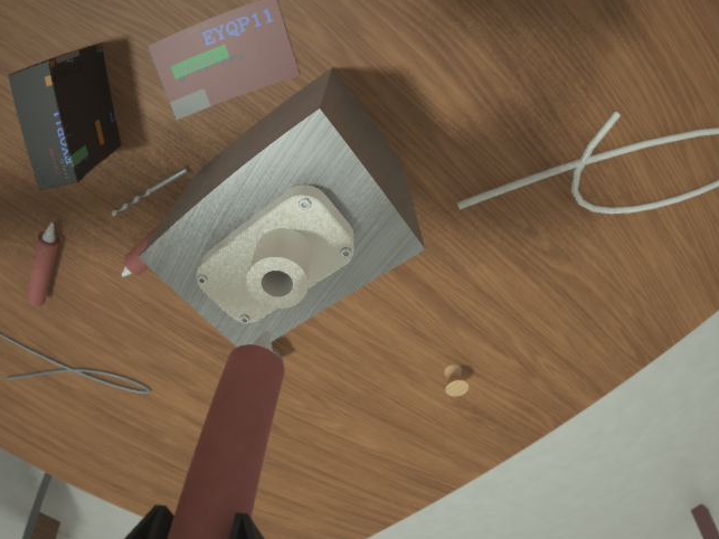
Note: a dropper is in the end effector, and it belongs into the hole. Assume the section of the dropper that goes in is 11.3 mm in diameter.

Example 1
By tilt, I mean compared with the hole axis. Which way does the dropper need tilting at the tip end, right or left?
Left

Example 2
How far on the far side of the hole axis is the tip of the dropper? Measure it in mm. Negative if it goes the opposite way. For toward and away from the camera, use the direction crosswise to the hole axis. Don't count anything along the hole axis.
0.3
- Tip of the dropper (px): (267, 333)
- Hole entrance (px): (277, 283)
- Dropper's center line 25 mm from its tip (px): (249, 387)
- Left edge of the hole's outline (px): (261, 280)
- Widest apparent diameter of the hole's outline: 32 px
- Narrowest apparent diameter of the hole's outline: 26 px
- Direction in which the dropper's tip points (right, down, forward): [0.00, -0.64, 0.77]
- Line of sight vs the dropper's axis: 43 degrees
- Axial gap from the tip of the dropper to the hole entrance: 28.9 mm
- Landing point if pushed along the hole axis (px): (276, 284)
